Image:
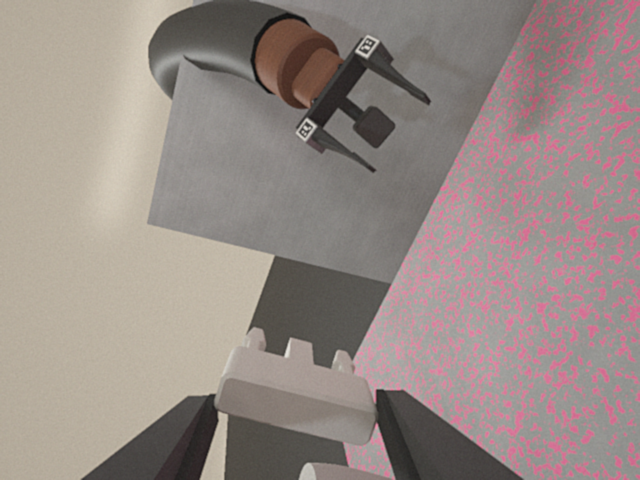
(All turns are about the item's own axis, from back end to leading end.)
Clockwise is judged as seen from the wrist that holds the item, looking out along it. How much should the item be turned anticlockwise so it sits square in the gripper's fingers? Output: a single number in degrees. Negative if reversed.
17
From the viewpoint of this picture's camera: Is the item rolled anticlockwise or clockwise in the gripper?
clockwise
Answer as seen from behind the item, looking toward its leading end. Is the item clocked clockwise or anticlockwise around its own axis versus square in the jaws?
clockwise
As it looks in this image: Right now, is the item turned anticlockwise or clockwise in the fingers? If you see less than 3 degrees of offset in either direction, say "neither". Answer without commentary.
clockwise
